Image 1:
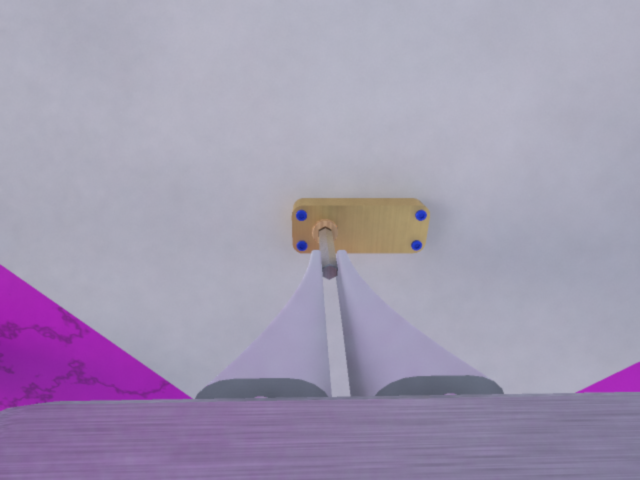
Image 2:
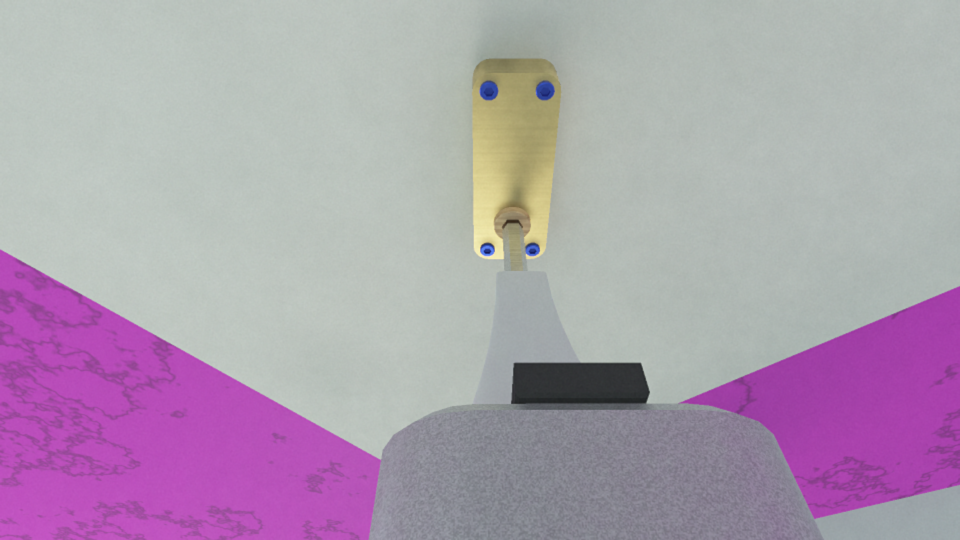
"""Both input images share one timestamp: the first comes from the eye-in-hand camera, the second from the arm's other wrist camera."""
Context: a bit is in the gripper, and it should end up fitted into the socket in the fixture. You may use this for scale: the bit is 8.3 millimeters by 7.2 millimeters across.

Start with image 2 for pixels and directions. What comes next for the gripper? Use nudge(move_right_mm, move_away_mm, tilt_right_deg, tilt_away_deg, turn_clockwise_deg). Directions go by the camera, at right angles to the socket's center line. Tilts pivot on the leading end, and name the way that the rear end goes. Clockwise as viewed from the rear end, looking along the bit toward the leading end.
nudge(0.0, 0.0, 0, 0, 0)
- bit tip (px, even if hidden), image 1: (325, 234)
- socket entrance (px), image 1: (325, 233)
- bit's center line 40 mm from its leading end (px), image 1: (329, 271)
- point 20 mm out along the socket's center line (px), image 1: (326, 248)
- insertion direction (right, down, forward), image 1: [-0.03, -0.41, 0.91]
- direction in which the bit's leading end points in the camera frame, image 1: [-0.03, -0.41, 0.91]
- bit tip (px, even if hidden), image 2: (512, 230)
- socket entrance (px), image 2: (512, 227)
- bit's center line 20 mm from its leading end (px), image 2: (515, 262)
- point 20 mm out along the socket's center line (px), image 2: (514, 259)
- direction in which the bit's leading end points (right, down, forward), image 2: [0.00, -0.64, 0.77]
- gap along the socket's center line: 2.0 mm
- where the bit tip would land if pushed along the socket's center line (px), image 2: (512, 227)
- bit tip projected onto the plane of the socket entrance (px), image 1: (325, 233)
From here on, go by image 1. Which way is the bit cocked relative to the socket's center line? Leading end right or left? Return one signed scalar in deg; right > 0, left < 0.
0
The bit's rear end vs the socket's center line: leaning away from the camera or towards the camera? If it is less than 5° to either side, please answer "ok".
ok
